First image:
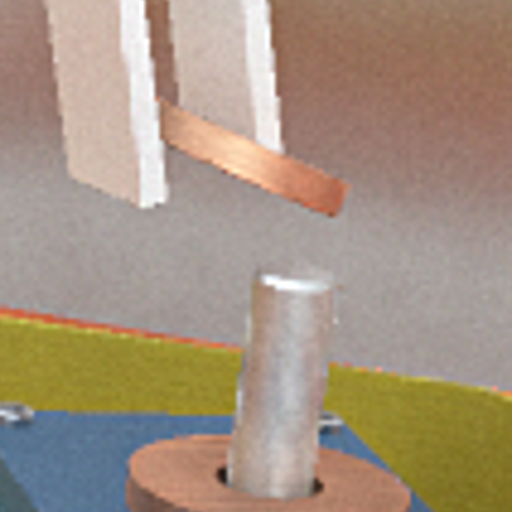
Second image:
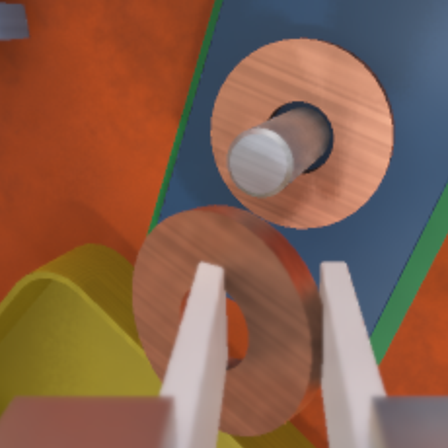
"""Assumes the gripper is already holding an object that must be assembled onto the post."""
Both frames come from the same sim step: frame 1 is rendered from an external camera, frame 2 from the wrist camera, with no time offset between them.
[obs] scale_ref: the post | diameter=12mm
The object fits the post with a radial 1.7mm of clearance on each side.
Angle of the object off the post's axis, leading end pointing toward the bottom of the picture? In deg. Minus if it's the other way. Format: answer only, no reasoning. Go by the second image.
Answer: +2
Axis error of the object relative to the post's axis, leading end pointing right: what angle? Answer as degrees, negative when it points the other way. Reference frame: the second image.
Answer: +21
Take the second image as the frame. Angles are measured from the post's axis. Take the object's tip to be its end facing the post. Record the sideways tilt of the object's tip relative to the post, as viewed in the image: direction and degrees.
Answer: Right, 21°
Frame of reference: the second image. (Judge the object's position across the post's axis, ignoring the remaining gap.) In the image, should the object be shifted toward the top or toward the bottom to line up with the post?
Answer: Toward the top
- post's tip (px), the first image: [297, 272]
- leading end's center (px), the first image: [208, 161]
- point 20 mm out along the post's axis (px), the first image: [316, 131]
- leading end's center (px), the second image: [232, 318]
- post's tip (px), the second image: [258, 164]
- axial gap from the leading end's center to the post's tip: 9 mm
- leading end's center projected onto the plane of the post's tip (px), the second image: [248, 298]
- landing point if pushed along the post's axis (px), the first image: [200, 222]
